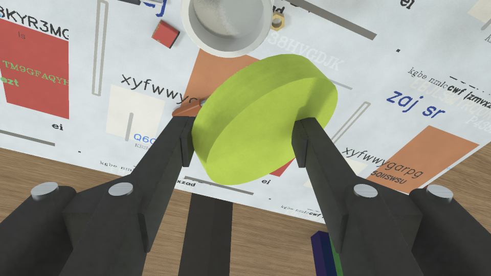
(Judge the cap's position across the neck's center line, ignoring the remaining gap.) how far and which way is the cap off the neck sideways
15.6 mm right
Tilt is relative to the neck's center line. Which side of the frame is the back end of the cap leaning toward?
Right
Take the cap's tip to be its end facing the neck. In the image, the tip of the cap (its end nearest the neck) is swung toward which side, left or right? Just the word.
left
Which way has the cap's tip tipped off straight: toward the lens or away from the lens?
Toward the lens, by 9°.
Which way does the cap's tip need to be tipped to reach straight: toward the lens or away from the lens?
Away from the lens, by 9°.
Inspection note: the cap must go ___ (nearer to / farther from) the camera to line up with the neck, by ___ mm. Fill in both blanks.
Nearer to, 6.2 mm
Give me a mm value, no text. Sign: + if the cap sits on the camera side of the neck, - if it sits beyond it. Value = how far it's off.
-6.2
